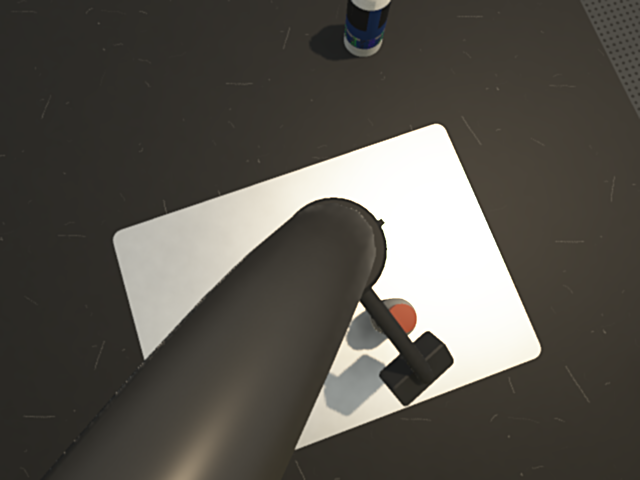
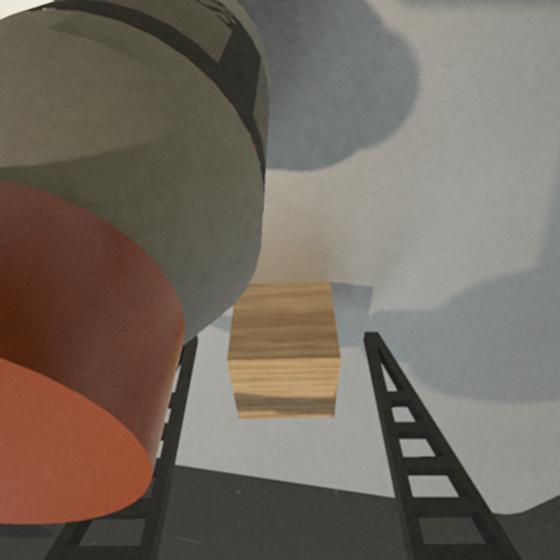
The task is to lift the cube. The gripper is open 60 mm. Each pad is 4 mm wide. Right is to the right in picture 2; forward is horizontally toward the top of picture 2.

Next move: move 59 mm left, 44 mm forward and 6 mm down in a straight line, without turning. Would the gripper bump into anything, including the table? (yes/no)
yes
